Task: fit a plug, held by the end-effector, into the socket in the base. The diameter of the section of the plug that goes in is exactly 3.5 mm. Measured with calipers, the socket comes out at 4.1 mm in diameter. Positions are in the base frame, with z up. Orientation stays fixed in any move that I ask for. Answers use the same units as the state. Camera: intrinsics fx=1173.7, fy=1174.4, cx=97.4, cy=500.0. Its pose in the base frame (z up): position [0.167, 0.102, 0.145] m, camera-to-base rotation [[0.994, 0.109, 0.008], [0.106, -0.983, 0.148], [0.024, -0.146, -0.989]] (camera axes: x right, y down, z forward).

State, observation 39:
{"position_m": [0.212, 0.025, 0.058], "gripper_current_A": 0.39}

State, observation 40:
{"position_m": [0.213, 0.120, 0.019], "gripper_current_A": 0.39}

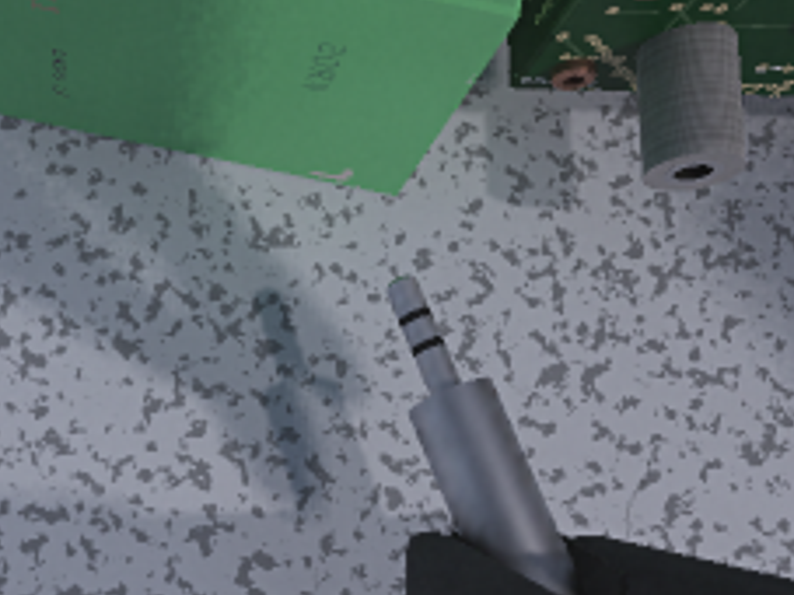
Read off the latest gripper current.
0.39 A
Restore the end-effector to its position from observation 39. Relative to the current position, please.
[-0.001, -0.095, 0.039]
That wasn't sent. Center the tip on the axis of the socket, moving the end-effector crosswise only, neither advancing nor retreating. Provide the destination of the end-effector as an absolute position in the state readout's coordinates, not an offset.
[0.247, 0.123, 0.018]
